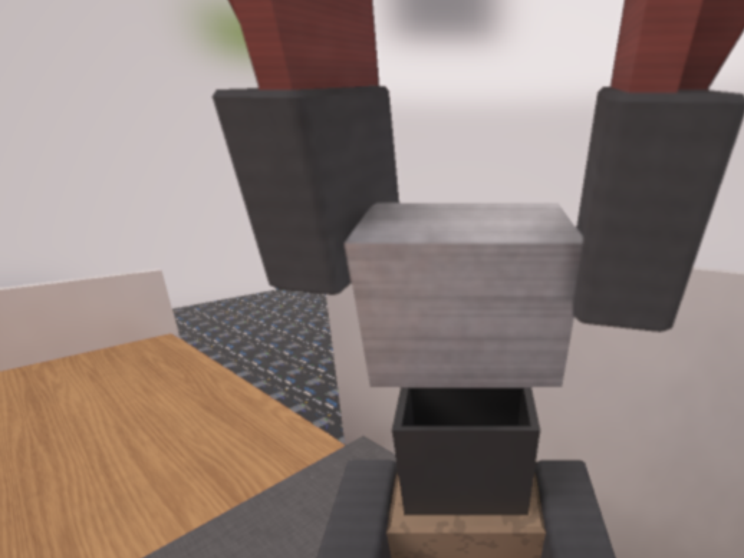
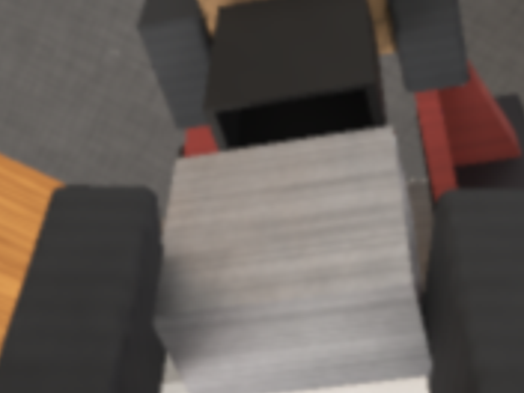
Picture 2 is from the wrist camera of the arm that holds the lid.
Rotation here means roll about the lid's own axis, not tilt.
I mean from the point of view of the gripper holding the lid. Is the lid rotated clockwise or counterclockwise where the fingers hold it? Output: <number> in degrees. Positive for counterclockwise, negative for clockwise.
+13
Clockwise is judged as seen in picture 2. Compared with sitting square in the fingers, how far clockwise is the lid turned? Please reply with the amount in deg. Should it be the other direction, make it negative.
-13
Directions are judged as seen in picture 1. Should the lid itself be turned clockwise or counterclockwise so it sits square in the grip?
Clockwise
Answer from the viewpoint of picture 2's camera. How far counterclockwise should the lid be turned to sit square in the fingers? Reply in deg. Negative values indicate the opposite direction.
-13
